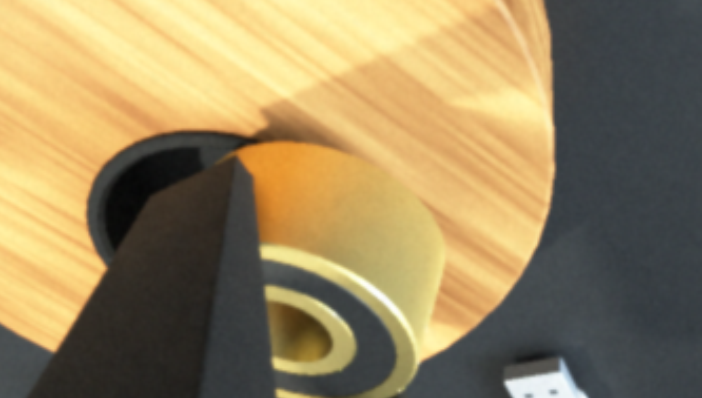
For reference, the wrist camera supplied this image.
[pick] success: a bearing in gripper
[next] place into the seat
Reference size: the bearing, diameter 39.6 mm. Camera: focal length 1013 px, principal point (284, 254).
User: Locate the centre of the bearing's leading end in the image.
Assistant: (318, 235)
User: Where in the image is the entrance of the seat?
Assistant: (220, 244)
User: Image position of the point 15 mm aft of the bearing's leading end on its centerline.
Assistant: (290, 311)
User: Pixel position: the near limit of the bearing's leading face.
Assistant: (342, 152)
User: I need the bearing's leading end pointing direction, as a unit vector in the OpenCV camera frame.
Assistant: [0.30, -0.76, 0.58]
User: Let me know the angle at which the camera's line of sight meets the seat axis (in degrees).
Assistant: 47.1°
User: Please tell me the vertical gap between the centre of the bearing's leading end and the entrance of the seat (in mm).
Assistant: 4 mm
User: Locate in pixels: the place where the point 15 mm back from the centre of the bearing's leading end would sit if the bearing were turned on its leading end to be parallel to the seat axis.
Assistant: (304, 307)
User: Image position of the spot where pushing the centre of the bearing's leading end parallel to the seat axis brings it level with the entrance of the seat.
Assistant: (322, 217)
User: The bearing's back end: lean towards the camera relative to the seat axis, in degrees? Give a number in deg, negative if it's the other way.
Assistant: -7.4
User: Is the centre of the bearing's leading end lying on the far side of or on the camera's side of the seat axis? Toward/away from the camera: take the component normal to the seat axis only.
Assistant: camera's side
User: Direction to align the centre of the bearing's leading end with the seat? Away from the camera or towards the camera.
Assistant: away
